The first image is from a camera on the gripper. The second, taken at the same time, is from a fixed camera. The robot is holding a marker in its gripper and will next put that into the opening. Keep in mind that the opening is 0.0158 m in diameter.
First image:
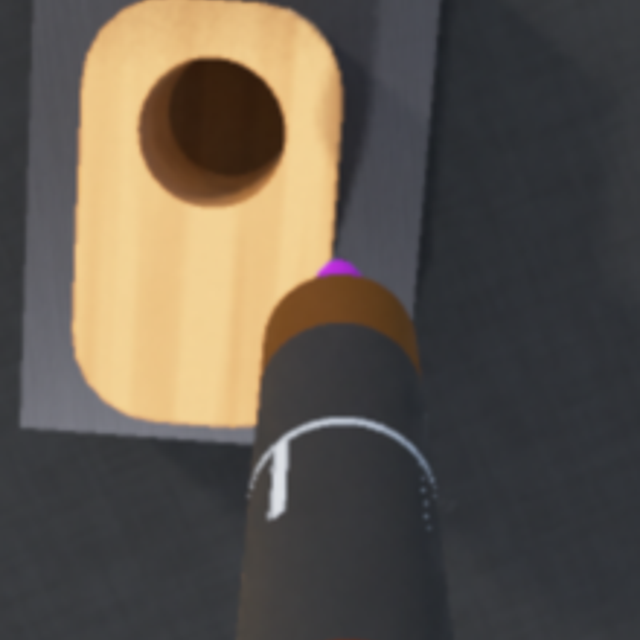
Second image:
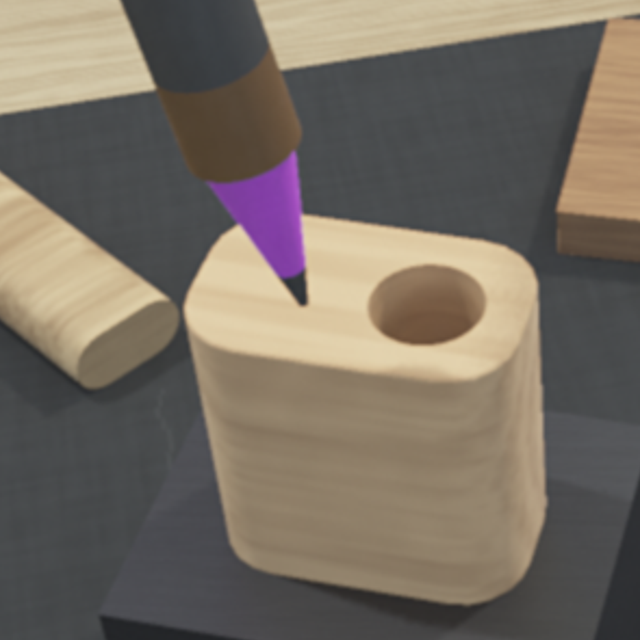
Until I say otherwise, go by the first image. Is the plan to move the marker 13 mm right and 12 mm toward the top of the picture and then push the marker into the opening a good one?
No. That move goes the wrong way. Tilt the marker's rear end 10° toward the top of the picture, pivoting on its leading end. Move the marker 13 mm left and 12 mm toward the top of the picture. Then push it straight in.

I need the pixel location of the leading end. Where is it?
(337, 261)

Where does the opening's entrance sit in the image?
(212, 133)

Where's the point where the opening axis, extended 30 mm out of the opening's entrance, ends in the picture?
(193, 153)

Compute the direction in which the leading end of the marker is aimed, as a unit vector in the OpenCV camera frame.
[-0.01, -0.44, 0.90]

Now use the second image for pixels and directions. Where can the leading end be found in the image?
(303, 303)

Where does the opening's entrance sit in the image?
(427, 304)

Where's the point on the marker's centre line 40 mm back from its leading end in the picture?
(204, 43)

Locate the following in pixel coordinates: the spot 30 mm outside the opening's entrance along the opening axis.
(411, 127)

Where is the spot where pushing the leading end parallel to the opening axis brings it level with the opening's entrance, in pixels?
(312, 365)

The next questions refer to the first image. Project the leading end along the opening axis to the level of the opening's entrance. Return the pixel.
(336, 248)

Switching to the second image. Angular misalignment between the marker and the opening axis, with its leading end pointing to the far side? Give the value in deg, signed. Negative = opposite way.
-3

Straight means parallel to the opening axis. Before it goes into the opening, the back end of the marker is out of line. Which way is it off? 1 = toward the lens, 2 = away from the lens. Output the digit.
2
